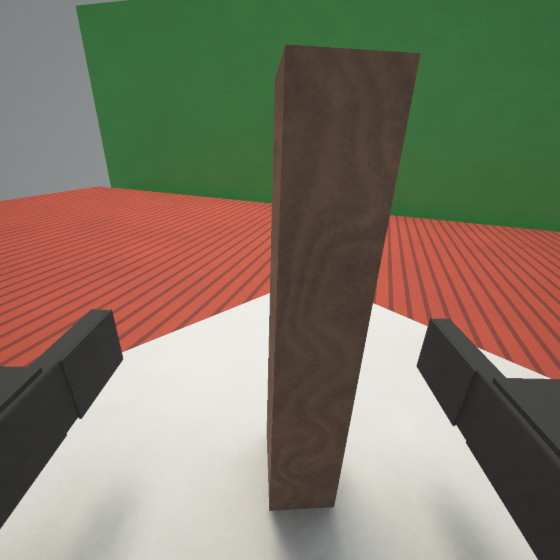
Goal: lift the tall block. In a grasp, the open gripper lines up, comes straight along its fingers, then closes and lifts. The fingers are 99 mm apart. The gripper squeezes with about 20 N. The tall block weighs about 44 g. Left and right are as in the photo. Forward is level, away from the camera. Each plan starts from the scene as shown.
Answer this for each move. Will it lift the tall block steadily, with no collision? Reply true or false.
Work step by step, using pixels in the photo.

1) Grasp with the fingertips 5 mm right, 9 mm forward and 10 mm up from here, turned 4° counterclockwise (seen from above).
Open fingertips: (135, 299) and (426, 298)
Their height above the table: 59 mm
Way in: clear.
The fingers overlap it by 33 mm from their tips.
Width at the pads: 21 mm
Once gripped, the pads press on it head-on.
Weight: about 44 g
Center of mass: (309, 326)
The pads can hold that.
Answer: true

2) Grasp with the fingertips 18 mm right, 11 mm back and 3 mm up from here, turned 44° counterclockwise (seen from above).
Open fingertips: (172, 474) and (409, 300)
Their height above the table: 52 mm
Way in: clear.
The fingers overlap it by 11 mm from their tips.
They meet a corner or a slope.
That's too steep for friction to hold.
Answer: false
